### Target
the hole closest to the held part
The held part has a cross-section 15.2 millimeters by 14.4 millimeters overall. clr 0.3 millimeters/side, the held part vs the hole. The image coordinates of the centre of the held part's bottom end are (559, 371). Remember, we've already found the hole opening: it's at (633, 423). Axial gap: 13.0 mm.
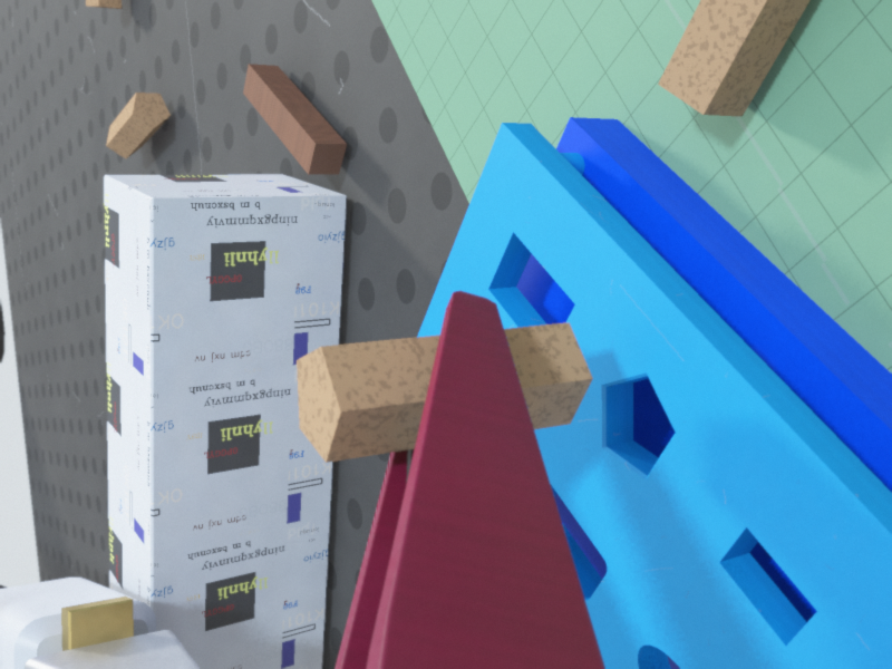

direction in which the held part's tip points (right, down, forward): [0.87, -0.08, 0.49]
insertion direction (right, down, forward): [0.83, -0.09, 0.56]
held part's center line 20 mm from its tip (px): (443, 386)

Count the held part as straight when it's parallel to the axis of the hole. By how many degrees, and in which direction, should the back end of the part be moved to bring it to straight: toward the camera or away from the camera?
5°, toward the camera

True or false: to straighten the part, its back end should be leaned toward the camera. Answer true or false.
true
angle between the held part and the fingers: 64°
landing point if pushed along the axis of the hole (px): (623, 362)

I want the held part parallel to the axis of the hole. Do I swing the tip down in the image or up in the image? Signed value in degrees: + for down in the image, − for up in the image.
-1
